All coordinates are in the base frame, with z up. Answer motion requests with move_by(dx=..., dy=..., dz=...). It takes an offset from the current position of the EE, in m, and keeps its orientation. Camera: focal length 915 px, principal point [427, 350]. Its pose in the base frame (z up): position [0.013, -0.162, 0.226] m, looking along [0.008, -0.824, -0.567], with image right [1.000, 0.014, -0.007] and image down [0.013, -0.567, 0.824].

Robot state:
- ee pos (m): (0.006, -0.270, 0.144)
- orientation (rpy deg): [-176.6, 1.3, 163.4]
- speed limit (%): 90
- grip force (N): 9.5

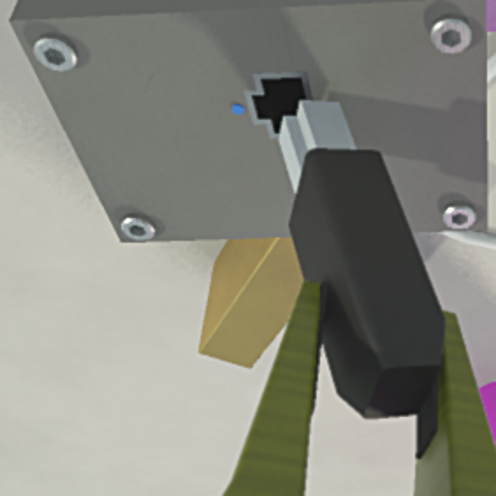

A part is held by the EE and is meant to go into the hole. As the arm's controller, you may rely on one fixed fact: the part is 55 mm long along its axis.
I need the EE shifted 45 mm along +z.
move_by(dx=0.000, dy=0.000, dz=0.045)
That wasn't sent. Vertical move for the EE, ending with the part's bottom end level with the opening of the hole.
move_by(dx=0.000, dy=0.000, dz=-0.003)
